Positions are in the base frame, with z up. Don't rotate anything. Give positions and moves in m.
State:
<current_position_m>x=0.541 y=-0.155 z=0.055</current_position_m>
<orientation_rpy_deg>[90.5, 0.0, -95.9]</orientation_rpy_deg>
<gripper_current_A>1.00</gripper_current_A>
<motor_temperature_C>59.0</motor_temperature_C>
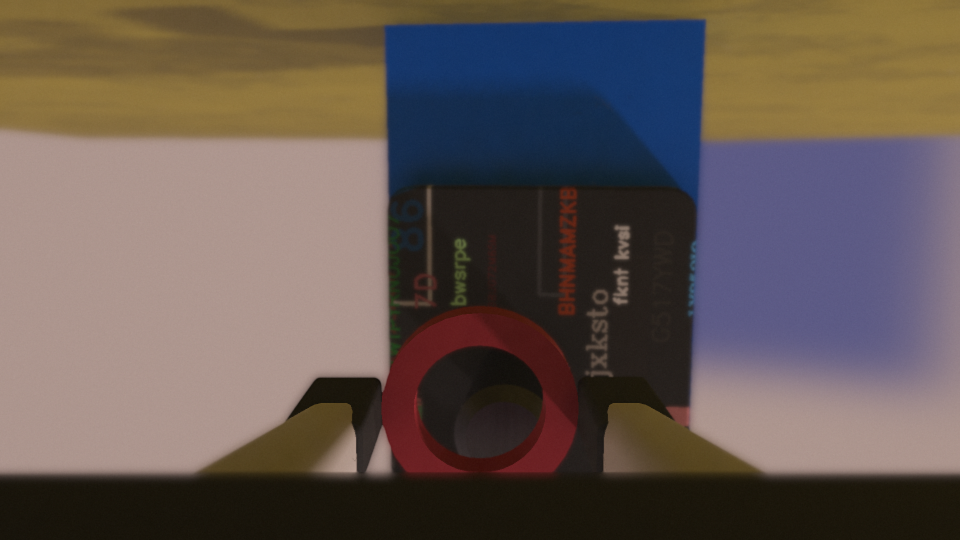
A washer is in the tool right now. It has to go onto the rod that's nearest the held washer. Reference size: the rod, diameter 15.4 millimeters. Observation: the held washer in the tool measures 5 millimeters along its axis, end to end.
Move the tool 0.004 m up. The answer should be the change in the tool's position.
x=0.000 y=0.000 z=0.004
